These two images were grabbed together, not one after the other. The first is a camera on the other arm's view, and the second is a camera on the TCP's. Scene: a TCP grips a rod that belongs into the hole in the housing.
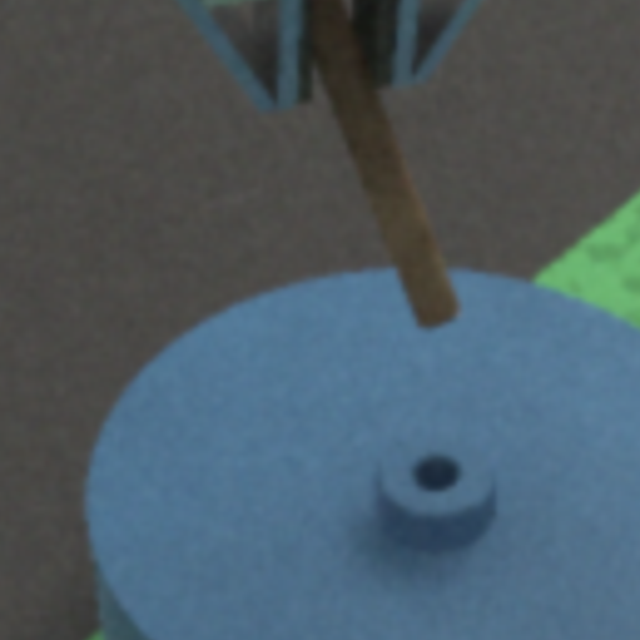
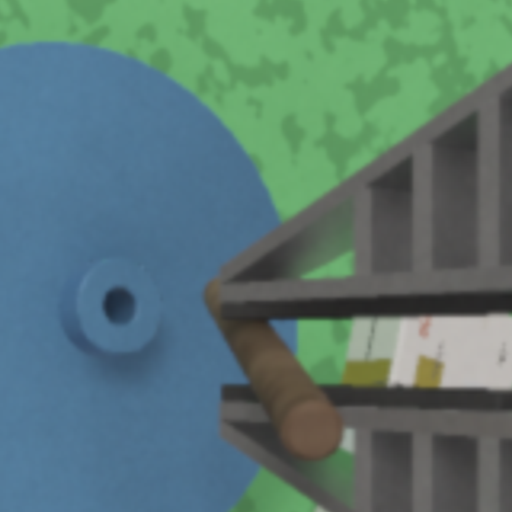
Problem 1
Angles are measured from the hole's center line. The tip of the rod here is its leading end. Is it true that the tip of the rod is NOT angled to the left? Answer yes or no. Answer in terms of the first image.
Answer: yes
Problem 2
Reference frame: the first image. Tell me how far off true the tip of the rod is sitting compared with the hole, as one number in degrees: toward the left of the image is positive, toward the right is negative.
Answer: -22°
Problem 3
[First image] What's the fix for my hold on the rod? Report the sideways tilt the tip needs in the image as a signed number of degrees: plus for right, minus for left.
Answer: -22°
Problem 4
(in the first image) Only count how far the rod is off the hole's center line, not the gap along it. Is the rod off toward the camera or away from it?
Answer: toward
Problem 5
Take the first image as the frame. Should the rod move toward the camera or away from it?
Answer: away
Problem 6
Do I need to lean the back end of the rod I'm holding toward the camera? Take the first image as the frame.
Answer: Yes.
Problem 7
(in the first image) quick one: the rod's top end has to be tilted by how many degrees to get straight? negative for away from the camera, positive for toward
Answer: +24°
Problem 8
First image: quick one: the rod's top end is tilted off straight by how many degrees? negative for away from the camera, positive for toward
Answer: -24°
